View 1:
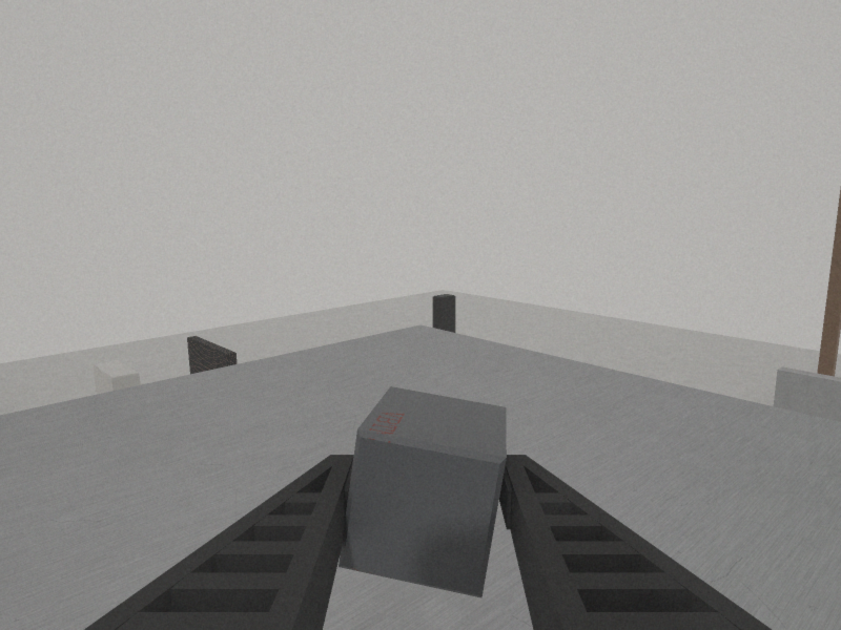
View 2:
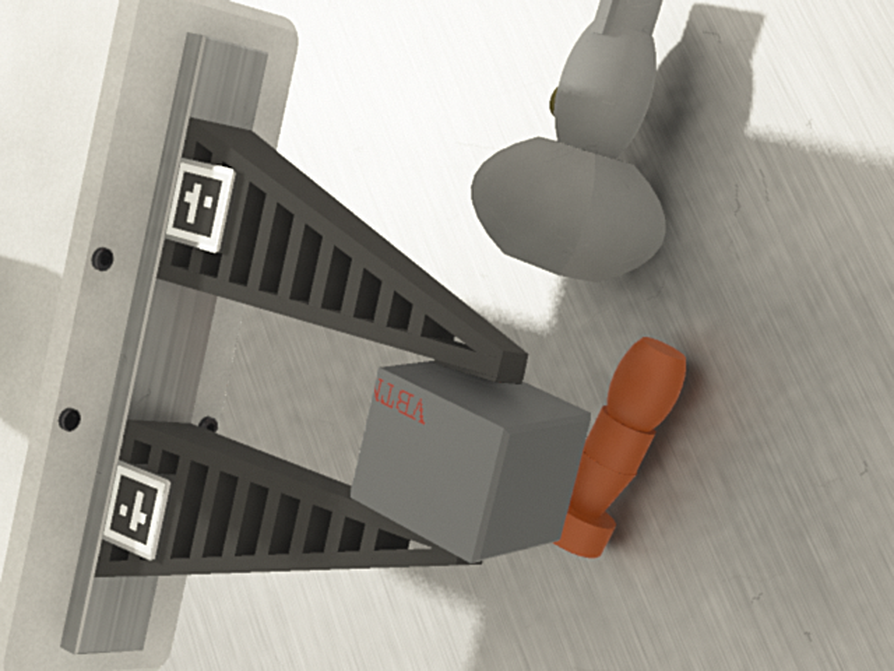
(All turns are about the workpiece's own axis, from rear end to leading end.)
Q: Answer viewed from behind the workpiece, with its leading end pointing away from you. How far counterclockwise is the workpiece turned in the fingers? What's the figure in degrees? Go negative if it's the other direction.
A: -8.5
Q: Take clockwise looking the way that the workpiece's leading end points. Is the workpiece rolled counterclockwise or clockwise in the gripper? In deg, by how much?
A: 8.5° clockwise
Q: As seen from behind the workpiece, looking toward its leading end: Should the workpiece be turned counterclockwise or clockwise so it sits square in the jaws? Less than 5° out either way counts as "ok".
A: Counterclockwise
